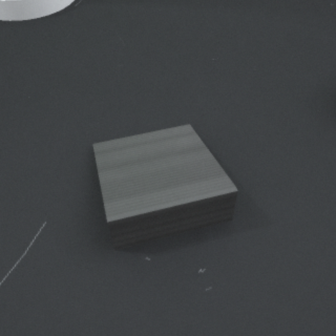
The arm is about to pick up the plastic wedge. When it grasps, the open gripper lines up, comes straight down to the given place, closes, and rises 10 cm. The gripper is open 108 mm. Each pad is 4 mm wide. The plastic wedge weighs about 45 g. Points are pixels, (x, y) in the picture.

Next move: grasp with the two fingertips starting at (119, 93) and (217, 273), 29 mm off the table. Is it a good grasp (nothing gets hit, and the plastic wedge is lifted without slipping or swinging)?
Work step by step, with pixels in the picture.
Way in: clear.
Between the pads: nothing. They close 6 mm short of it.
Answer: No
